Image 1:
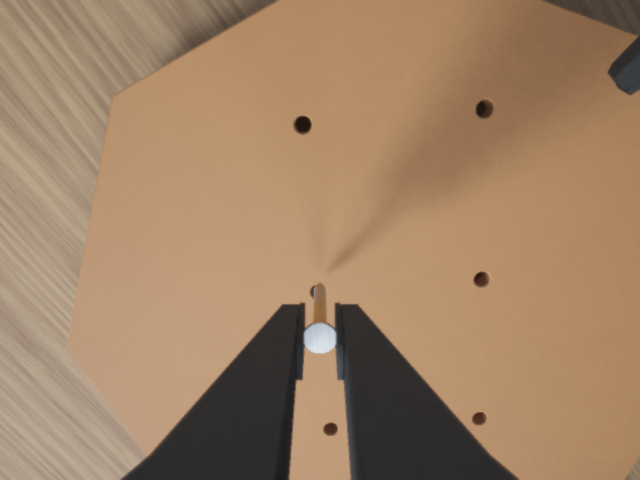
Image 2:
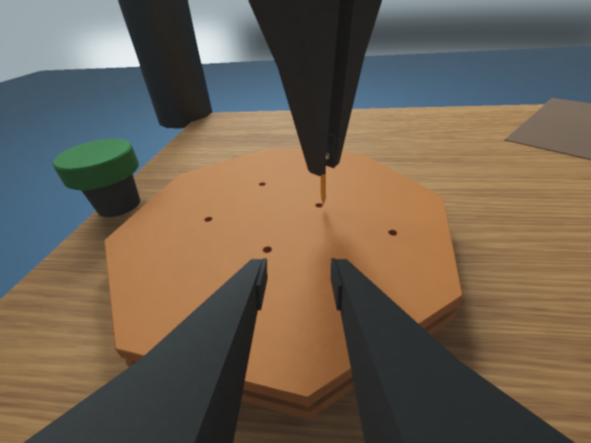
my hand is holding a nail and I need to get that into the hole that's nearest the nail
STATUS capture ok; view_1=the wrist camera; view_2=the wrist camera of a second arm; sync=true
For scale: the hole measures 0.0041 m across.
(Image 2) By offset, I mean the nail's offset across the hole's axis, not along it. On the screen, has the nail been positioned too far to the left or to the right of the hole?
It has been positioned too far to the right.

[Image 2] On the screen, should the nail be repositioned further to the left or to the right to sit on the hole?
It should be repositioned further to the left.

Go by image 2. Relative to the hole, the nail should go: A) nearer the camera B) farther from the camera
B
